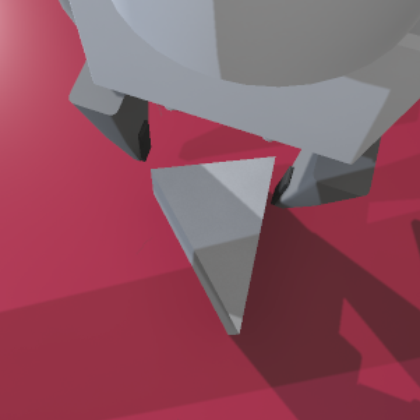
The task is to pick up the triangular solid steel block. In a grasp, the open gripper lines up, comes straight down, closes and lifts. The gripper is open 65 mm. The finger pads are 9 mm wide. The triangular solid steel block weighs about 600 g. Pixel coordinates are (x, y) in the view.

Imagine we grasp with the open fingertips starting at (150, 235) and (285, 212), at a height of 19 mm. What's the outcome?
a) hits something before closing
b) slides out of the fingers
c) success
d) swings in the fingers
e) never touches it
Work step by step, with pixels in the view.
Way in: clear.
The fingers overlap it by 18 mm from their tips.
Width at the pads: 41 mm
Once gripped, the pads press on it about 20° from head-on.
Weight: about 600 g
Center of mass: (217, 224), 0 mm horizontally from the middle of where it's gripped
The pads can hold that.
Answer: c
